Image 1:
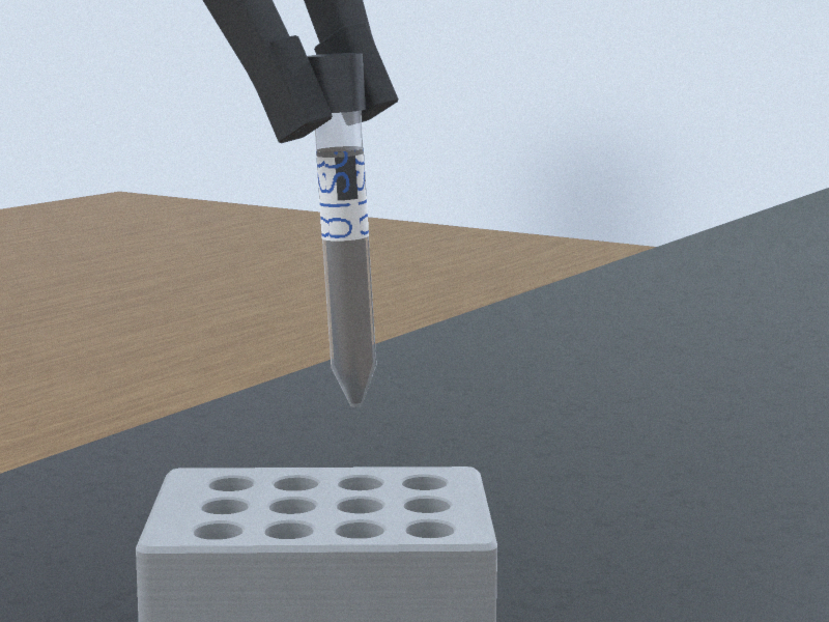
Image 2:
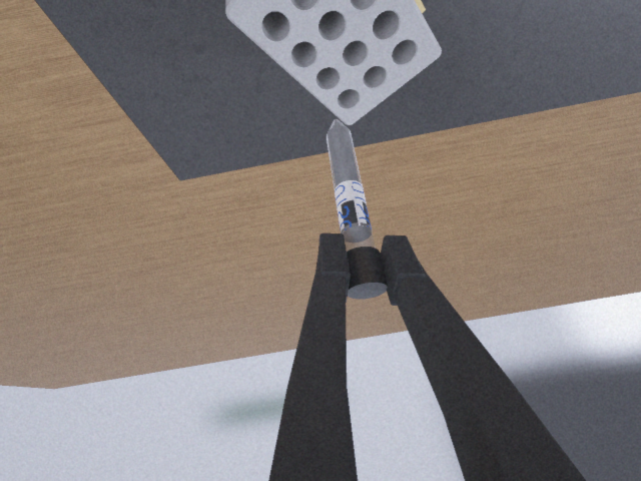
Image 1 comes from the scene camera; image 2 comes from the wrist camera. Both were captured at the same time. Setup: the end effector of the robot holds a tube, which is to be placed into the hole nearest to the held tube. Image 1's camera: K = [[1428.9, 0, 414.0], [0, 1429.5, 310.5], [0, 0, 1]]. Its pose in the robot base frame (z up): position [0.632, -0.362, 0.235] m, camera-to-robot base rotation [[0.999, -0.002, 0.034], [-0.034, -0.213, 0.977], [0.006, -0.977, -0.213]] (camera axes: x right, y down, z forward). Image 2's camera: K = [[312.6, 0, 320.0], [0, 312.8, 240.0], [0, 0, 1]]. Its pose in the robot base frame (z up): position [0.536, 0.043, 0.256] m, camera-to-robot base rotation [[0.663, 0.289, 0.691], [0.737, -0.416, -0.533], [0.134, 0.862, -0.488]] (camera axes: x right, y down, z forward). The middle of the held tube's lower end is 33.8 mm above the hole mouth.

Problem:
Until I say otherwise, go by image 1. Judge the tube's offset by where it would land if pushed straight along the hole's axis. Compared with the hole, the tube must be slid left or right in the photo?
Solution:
Right
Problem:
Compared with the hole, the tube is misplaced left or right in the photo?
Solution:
Left
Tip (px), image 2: (335, 121)
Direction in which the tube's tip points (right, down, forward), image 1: [0.05, 0.97, 0.22]
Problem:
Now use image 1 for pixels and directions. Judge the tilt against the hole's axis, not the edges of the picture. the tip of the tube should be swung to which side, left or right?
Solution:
left
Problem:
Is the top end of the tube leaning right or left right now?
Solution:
Left
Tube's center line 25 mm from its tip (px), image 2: (342, 157)
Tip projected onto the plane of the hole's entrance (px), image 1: (356, 529)
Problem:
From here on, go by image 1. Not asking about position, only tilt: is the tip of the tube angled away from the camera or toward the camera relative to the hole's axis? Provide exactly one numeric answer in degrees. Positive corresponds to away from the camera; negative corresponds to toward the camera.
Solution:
+0.1
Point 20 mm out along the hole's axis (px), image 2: (333, 103)
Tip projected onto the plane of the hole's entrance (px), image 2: (326, 79)
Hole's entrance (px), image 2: (327, 79)
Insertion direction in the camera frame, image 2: [-0.13, -0.86, 0.49]
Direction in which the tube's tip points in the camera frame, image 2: [-0.09, -0.84, 0.53]
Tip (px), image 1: (356, 405)
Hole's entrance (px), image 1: (359, 528)
